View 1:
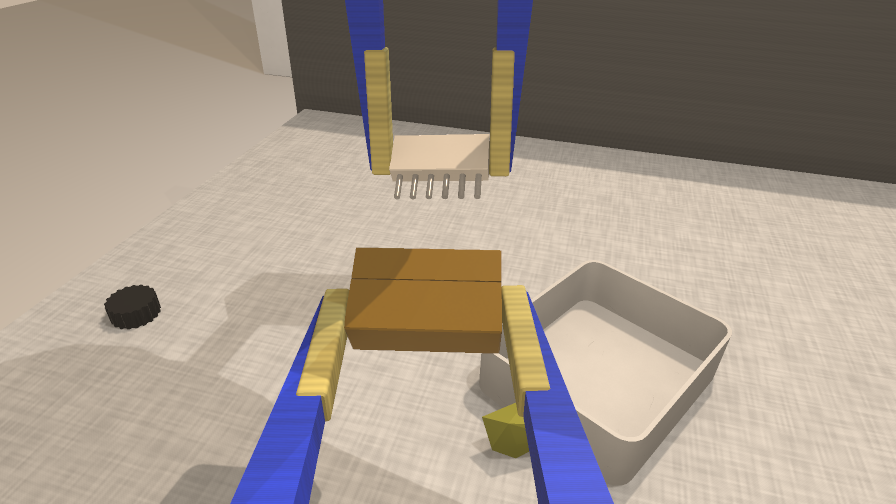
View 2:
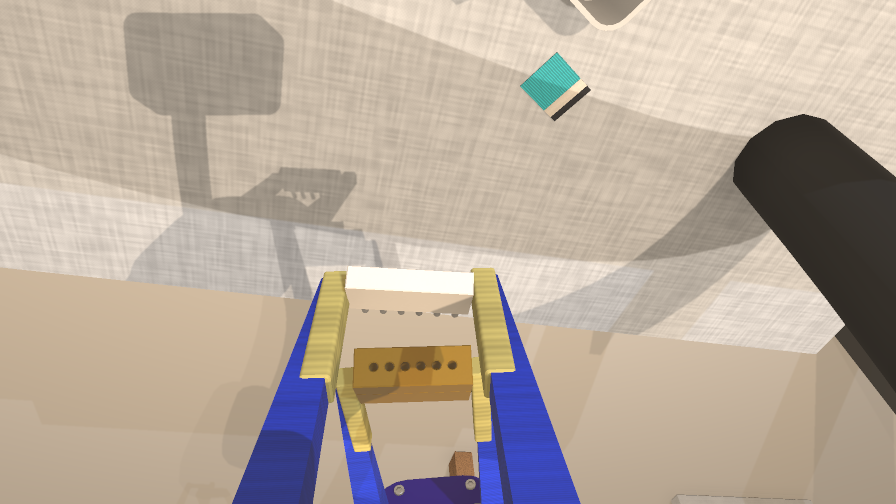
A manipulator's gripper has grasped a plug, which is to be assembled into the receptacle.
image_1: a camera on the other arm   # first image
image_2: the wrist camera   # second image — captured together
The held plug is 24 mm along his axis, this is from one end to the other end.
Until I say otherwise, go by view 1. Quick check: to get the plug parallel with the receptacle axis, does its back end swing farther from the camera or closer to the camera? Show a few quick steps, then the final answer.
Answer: Leading end at (436, 197)
20 mm back along its center line: (441, 149)
If it were straight, that would be at (440, 150)
The difference has a component of 1.2 px closer to the camera
At about 2.11 px/mm, that's 1.2 / 2.11 = 0.6 mm
Its back end leans asin(0.6 / 20) = 2° that way, so its leading end points farther from the camera
=> Farther
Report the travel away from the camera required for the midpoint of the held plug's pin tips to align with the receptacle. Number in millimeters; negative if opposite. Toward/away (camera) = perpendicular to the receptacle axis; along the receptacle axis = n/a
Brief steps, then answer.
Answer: View 1: leading end at (436, 197), receptacle at (429, 261)
View 2: leading end at (410, 312), receptacle at (412, 365)
Let g be the gap along the axis, d the offset away from view 1's camera, and s the offset to the right in view 1
s ≈ 0.8 mm
In view 1 it looks 20.0 mm out along the axis: 0.85 g - 0.53 d = 20.0
In view 2 it looks 15.0 mm out along the axis: 0.27 g + 0.96 d + 0.01 s = 15.0
Solving: g = 28.3 mm, d = 7.7 mm
=> -7.7
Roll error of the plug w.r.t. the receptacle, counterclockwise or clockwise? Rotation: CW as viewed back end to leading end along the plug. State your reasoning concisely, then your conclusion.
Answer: Across its leading end, its midline runs from (394, 197) to (479, 197)
Matched to the receptacle, that would run from (394, 195) to (479, 199)
So it's rolled about 4° clockwise
=> Clockwise
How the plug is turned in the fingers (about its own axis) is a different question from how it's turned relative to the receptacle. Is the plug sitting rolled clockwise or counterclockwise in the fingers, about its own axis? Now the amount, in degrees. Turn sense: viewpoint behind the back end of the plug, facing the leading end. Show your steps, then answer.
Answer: Across its leading end, its midline runs from (394, 197) to (479, 197)
Square in the fingers, that would run from (394, 195) to (479, 199)
So it's rolled about 4° clockwise
=> 4° clockwise
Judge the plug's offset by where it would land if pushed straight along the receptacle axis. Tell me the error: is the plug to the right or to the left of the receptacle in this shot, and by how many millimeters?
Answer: To the right, 0.8 millimeters
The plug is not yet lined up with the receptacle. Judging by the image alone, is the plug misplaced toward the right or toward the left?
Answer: Toward the right
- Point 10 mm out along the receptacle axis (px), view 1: (431, 231)
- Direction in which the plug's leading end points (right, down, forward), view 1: [-0.07, 0.85, -0.51]
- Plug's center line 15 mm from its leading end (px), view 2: (410, 292)
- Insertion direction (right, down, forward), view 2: [-0.03, 0.45, 0.89]
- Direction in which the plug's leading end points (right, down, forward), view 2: [-0.06, 0.42, 0.90]
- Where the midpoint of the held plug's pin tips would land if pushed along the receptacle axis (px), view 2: (412, 343)
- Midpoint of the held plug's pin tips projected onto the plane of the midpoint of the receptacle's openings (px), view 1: (431, 275)
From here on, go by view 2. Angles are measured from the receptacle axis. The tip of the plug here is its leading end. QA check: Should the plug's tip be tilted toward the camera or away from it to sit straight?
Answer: The tip should be tilted 2° toward the camera.
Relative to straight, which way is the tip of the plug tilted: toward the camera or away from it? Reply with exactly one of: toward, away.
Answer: away
